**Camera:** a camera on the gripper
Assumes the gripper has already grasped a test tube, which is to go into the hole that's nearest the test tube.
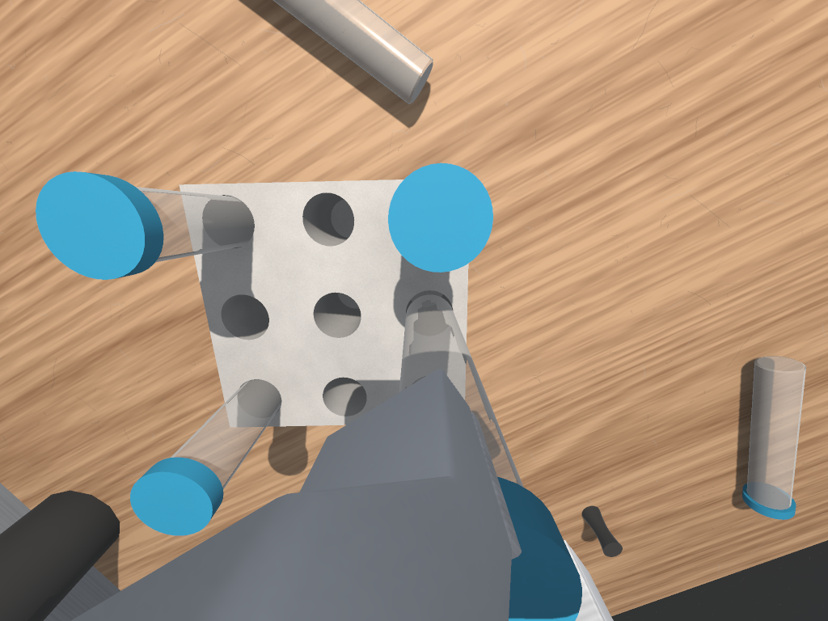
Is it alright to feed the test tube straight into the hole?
Yes. It's lined up and straight, so guide it straight in.
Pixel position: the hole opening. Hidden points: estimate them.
[429, 313]
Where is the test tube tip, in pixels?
[429, 317]
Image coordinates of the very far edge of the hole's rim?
[433, 335]
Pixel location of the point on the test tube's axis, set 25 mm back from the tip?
[432, 333]
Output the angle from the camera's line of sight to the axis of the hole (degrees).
17
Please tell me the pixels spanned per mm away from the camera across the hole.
1.7
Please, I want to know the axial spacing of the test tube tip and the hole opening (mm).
6.7
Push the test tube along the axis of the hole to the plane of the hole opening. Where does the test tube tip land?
[429, 313]
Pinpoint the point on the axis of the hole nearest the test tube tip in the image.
[430, 317]
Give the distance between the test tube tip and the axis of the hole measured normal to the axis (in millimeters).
0.3
